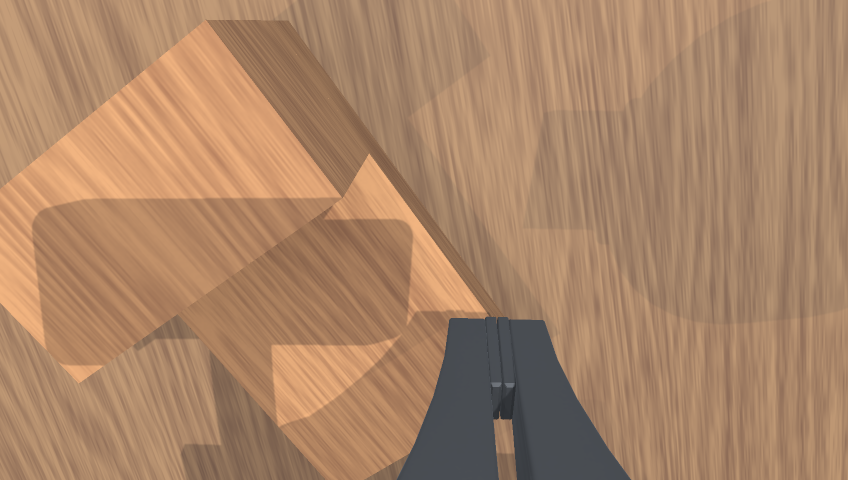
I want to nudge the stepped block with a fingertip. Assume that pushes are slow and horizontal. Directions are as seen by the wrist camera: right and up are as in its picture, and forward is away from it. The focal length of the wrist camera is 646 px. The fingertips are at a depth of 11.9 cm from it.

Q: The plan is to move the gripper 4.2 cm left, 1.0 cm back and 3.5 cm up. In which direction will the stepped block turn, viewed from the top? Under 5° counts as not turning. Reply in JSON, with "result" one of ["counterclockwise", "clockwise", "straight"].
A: {"result": "counterclockwise"}
